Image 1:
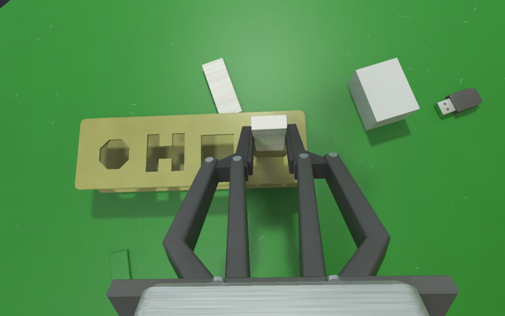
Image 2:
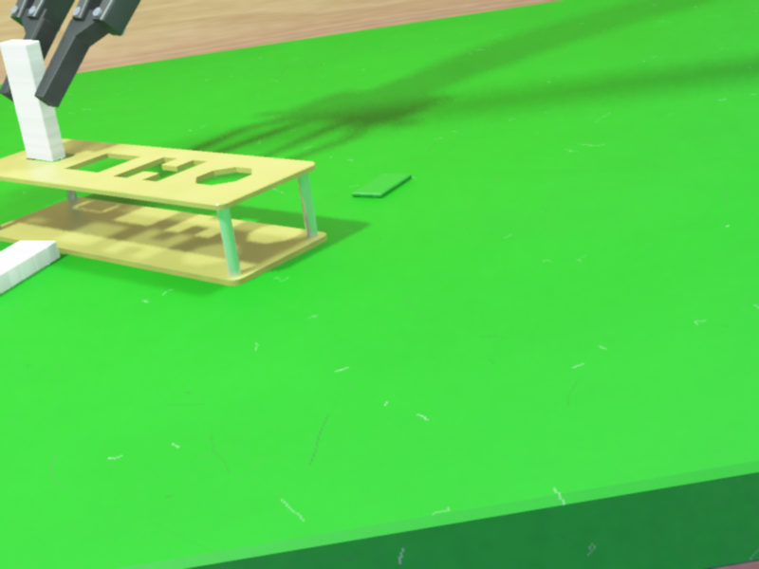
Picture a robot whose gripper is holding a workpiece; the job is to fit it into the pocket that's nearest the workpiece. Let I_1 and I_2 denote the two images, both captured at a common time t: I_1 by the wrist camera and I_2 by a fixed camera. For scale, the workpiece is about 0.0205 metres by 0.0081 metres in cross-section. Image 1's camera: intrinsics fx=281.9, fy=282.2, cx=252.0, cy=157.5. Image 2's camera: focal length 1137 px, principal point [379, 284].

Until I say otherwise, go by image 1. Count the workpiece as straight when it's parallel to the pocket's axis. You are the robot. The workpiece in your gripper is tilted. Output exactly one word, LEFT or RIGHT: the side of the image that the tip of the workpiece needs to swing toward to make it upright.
LEFT
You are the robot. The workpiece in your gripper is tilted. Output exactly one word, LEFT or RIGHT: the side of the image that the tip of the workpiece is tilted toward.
RIGHT
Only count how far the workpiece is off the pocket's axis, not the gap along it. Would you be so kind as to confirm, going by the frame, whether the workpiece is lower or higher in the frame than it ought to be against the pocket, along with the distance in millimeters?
Higher, 2.2 mm
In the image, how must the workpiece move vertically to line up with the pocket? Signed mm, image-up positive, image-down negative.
-2.2 mm
